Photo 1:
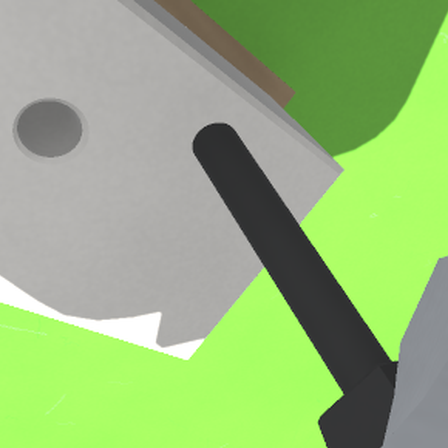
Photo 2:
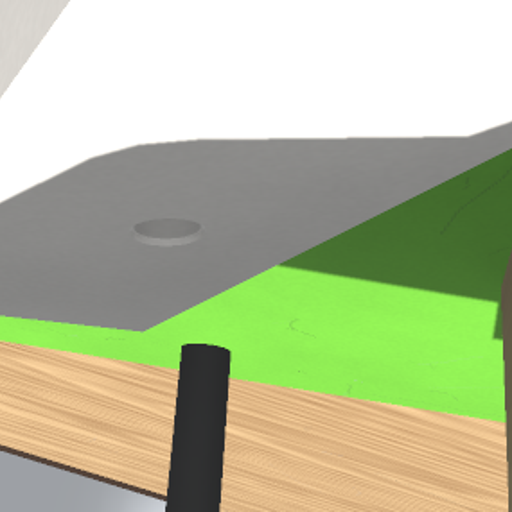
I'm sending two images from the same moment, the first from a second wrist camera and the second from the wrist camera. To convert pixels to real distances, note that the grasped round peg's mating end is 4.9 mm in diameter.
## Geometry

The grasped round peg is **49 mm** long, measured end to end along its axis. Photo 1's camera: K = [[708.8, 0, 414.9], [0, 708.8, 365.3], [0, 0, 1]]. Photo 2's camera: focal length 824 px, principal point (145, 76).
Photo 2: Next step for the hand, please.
Swing the grasped round peg's tail end 8 degrees to the right, pivoting on its leading end. Move the grasped round peg 3 mm to the left and 14 mm nearer to the camera. Then slide it straight in.
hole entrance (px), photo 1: (52, 132)
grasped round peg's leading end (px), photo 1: (215, 143)
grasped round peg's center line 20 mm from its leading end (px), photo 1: (300, 274)
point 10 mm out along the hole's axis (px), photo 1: (84, 183)
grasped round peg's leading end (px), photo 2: (206, 349)
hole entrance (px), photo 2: (167, 232)
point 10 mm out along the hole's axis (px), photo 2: (170, 346)
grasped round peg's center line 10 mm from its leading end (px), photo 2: (196, 458)
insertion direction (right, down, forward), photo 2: [-0.01, -0.86, 0.51]
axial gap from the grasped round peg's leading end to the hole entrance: 7 mm
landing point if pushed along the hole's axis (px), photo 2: (202, 277)
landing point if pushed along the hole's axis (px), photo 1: (187, 110)
